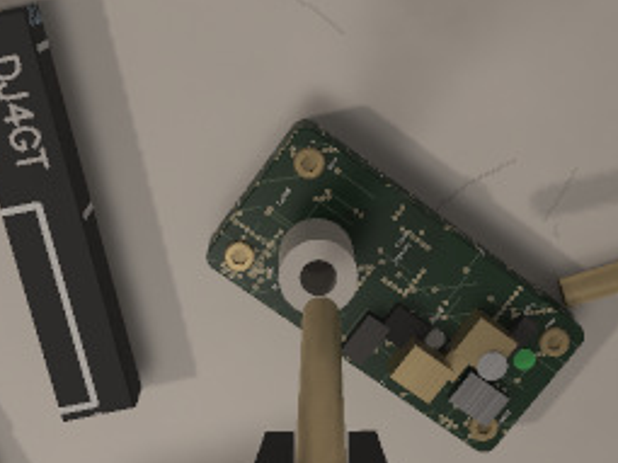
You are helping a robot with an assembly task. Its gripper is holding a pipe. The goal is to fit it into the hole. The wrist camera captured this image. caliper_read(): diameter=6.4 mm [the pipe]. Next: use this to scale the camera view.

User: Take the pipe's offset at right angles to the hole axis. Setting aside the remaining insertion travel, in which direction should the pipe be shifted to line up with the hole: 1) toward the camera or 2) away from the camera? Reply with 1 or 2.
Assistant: 1

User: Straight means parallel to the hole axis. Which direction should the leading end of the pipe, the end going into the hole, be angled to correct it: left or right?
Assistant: left

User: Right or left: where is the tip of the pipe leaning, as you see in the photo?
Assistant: right
